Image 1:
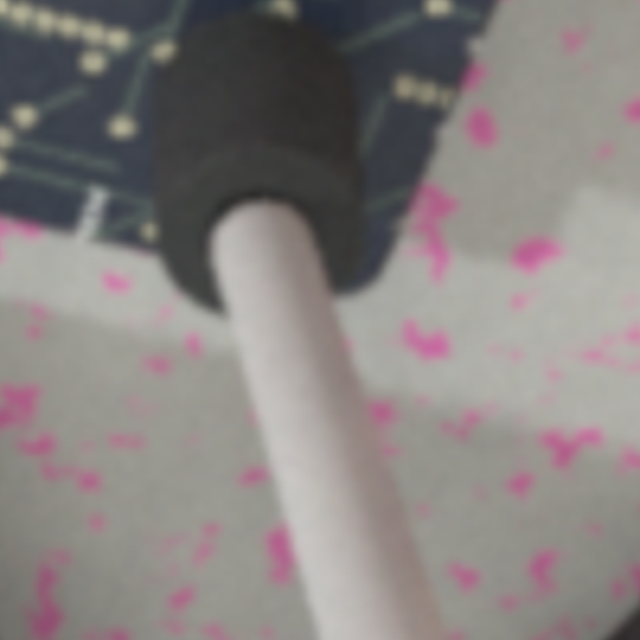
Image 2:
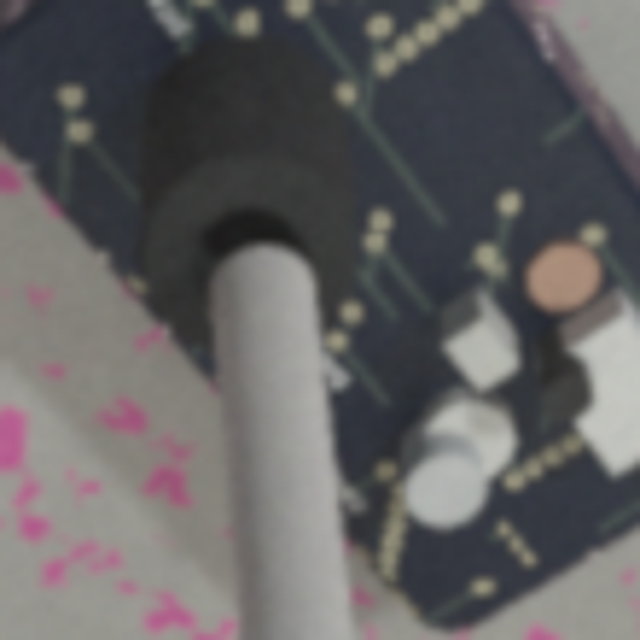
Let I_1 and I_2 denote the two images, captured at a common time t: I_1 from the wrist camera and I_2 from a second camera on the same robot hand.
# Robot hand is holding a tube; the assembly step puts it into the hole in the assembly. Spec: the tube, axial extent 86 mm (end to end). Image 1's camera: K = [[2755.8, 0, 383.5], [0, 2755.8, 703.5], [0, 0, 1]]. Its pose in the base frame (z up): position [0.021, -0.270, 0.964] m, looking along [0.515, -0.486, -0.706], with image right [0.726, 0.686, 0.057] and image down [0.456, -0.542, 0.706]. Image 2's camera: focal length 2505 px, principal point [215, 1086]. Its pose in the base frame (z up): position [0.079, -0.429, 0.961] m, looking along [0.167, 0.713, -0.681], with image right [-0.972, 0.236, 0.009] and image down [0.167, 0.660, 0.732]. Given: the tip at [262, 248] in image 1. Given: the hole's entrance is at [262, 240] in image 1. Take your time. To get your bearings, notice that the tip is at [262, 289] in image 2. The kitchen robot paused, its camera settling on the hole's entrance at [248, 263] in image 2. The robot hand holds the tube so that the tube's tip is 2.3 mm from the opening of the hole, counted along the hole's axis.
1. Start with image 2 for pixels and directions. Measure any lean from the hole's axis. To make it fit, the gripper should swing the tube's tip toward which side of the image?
Right
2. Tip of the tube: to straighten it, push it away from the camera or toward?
Away
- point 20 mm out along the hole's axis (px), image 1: [270, 431]
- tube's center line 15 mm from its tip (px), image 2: [278, 456]
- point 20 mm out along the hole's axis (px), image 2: [254, 438]
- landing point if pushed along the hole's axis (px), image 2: [261, 271]
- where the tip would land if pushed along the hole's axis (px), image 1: [261, 227]
